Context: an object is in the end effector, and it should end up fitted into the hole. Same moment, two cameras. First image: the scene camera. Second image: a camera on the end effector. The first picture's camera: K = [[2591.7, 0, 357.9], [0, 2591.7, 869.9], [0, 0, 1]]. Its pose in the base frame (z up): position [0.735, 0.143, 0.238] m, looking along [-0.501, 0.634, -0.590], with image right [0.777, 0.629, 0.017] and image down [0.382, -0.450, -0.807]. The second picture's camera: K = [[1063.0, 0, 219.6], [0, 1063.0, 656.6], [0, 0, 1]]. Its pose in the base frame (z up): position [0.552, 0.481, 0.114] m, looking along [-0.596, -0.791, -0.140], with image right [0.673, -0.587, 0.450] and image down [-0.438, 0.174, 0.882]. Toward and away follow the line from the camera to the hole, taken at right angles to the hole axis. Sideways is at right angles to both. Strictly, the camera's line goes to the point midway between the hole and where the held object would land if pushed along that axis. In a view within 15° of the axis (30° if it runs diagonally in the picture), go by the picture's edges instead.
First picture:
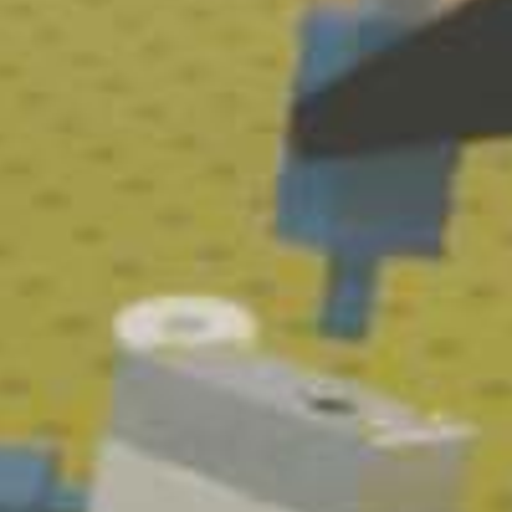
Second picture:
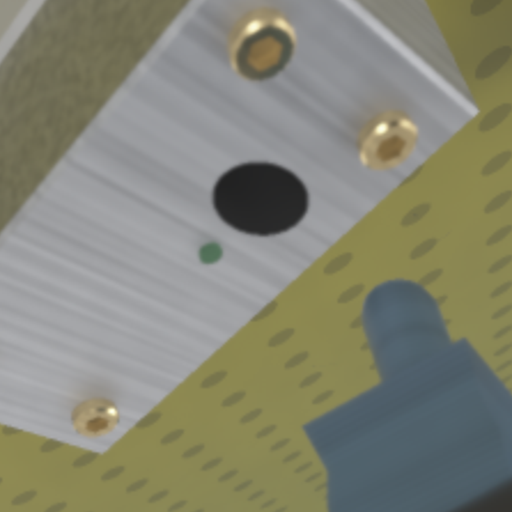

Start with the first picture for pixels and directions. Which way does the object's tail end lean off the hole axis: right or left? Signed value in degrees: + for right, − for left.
-2

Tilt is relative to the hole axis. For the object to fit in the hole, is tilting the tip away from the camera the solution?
Yes

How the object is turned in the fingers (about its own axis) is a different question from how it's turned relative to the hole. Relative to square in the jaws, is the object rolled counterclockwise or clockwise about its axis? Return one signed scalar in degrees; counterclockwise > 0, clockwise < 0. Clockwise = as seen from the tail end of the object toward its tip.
-21

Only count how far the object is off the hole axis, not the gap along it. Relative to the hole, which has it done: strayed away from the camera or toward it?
toward

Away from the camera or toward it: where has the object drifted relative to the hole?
Toward it

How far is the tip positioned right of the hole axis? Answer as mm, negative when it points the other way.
-0.6

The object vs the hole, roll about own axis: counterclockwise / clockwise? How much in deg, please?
clockwise, 12°

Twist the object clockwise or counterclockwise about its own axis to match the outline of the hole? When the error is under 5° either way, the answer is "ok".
counterclockwise
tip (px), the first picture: (342, 338)
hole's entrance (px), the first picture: (332, 406)
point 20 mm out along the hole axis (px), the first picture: (361, 268)
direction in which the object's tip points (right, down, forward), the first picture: [-0.16, 0.92, 0.35]
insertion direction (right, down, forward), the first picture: [-0.20, 0.90, 0.38]
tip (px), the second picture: (397, 307)
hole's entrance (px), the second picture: (261, 200)
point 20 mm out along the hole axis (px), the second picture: (337, 405)
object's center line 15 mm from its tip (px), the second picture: (455, 474)
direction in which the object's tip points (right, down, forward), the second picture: [-0.22, -0.91, 0.34]
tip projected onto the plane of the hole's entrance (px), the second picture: (352, 198)
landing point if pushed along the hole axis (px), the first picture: (326, 417)

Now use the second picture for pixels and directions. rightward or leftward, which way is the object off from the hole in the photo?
rightward

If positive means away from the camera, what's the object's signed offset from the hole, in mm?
+4.3 mm
